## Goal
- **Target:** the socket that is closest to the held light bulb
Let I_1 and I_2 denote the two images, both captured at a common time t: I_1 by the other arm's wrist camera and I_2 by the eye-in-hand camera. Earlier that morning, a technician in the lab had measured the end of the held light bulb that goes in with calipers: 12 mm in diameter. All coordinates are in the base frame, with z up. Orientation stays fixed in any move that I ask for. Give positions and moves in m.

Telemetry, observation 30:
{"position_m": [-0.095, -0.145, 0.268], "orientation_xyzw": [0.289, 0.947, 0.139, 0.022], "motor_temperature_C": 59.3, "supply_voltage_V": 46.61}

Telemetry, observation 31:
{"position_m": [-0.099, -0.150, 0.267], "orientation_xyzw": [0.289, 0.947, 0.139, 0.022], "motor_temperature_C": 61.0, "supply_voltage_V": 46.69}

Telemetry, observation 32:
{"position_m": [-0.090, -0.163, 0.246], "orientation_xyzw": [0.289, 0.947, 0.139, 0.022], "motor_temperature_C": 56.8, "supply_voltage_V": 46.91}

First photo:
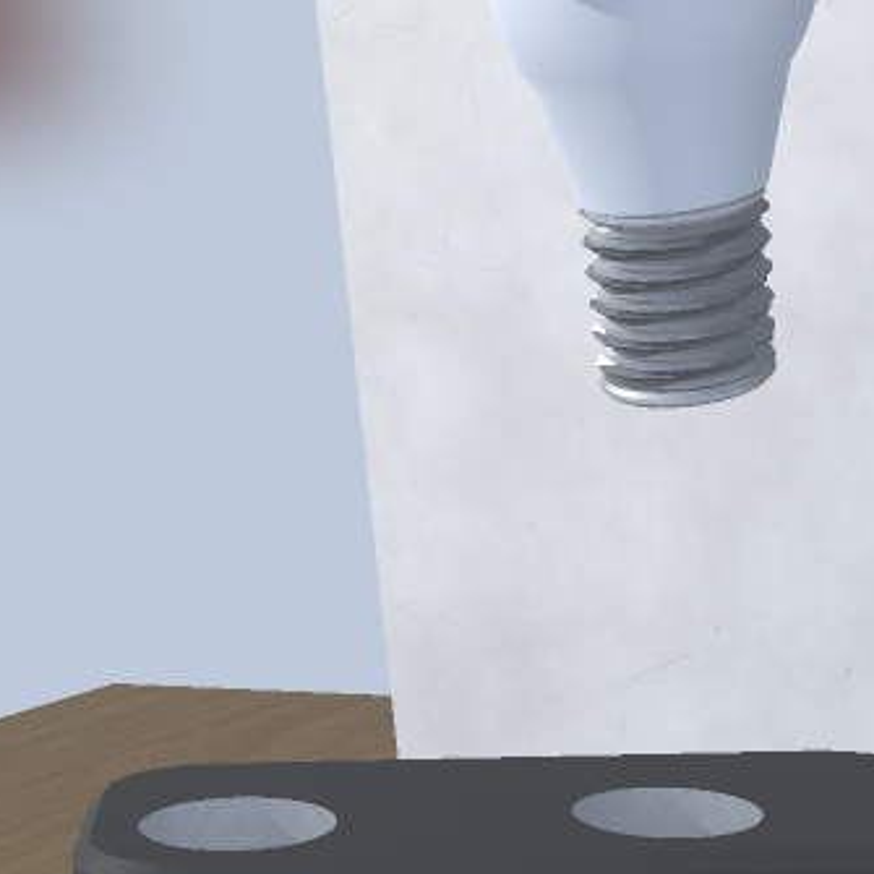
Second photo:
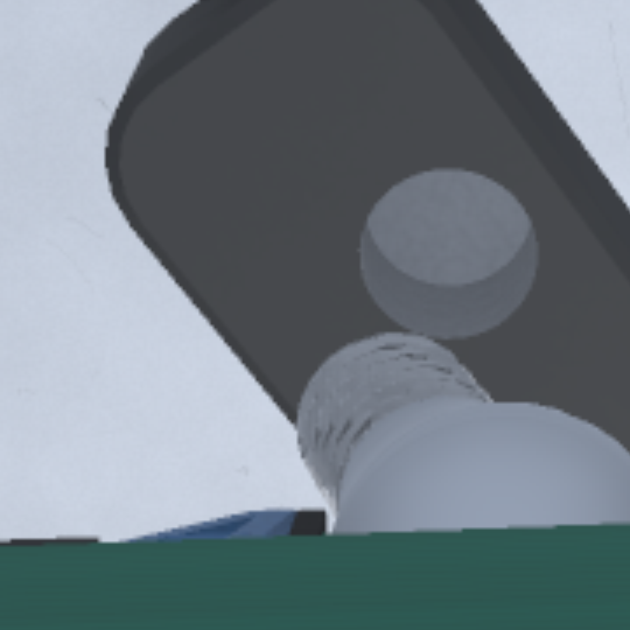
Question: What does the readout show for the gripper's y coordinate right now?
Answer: -0.163 m
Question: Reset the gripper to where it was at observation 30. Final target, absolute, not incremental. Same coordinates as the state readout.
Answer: [-0.095, -0.145, 0.268]
